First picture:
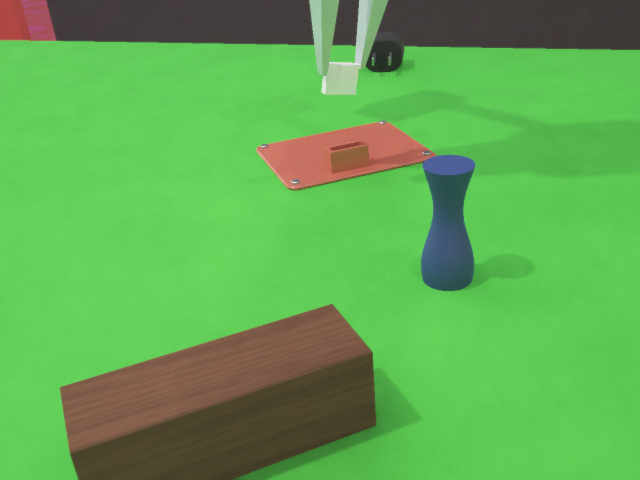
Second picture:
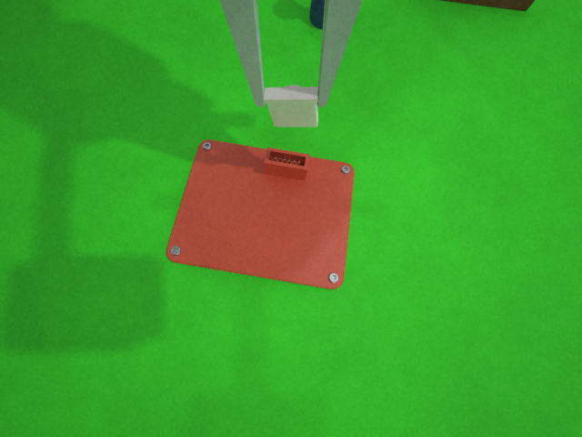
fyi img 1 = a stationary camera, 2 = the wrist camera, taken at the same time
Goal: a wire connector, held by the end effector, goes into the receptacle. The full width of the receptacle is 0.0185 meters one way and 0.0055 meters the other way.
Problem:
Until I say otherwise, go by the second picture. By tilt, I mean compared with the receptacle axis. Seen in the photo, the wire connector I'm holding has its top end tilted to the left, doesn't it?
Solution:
Yes

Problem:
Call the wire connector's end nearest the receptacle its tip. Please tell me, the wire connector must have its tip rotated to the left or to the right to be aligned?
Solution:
To the left.

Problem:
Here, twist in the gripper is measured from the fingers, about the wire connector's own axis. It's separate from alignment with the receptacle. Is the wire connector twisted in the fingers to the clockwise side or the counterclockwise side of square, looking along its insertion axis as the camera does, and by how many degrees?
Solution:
the clockwise side, 6.7 degrees

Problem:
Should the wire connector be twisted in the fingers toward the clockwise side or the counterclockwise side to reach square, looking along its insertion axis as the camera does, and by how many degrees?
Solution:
the counterclockwise side, 6.7 degrees

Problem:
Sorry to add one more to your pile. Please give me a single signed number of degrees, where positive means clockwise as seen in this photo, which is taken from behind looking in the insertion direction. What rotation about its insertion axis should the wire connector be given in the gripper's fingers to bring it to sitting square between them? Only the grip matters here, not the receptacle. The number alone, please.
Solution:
-6.7

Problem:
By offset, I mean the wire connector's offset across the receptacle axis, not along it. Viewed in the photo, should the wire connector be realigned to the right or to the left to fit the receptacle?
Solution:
Left

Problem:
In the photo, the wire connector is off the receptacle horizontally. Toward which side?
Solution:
The right side

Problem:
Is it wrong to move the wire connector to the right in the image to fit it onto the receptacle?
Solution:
Yes
